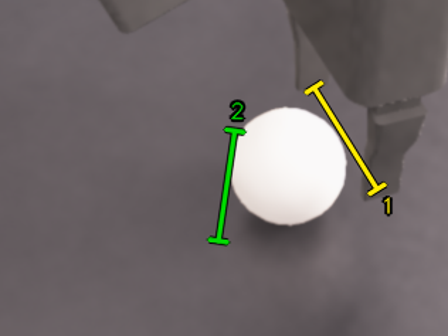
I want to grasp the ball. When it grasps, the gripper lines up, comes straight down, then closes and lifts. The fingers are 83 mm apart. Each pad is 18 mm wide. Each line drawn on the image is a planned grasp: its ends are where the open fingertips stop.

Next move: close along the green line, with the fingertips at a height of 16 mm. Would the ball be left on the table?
Yes.
